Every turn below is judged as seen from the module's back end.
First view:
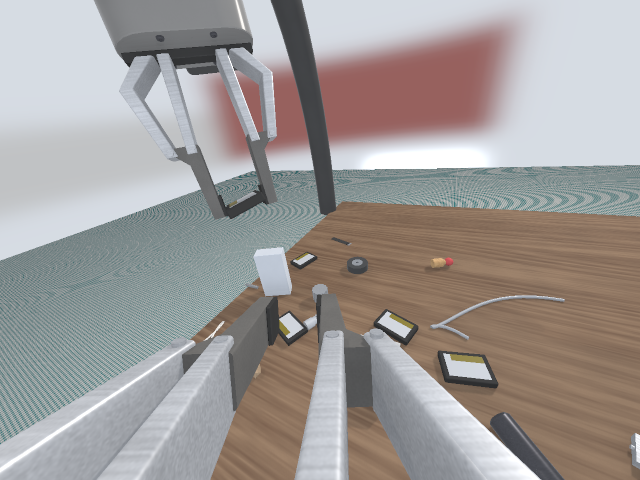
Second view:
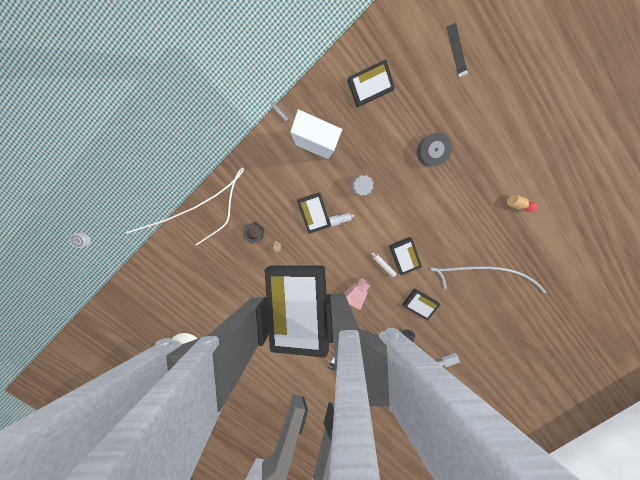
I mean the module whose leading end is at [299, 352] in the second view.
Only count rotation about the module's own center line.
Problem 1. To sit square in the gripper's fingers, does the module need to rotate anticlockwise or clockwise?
anticlockwise
